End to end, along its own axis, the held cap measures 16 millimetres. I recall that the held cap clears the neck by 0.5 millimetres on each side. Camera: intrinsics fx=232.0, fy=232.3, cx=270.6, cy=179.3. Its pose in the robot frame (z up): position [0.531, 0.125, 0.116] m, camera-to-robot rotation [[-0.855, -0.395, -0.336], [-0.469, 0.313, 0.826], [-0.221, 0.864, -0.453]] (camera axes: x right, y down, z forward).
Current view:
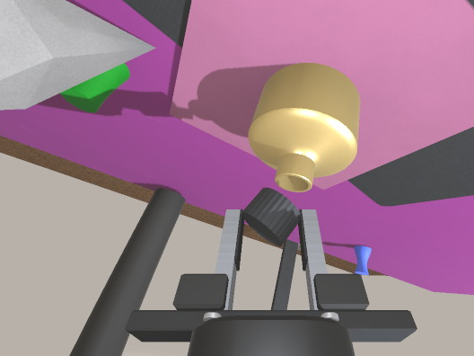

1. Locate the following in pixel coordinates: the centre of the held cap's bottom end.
(280,204)
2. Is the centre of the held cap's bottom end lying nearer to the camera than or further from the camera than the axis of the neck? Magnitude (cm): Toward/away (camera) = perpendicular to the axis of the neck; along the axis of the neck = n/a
0.1 cm nearer
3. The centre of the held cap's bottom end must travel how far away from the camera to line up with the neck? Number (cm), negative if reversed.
0.1
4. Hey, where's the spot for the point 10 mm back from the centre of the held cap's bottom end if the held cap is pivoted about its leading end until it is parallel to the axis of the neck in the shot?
(276,223)
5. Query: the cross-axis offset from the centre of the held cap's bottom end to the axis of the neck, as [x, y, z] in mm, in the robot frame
[-3.7, -1.2, 0.0]
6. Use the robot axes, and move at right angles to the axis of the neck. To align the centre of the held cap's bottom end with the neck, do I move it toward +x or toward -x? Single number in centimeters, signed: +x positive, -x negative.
-0.4
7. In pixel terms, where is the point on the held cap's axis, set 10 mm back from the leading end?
(268,219)
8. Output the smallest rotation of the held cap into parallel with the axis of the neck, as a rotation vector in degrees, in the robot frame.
[11, -22, 0]
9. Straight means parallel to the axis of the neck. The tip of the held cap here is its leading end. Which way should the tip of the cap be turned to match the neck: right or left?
Left
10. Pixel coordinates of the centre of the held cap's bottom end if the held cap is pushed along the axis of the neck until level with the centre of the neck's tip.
(285,181)
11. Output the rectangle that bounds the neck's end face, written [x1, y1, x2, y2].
[275, 174, 311, 192]
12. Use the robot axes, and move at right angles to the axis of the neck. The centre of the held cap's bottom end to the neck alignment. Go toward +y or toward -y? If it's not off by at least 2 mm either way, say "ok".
ok
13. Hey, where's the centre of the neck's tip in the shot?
(292,183)
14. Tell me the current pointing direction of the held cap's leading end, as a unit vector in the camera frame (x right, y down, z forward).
[0.61, -0.69, 0.39]
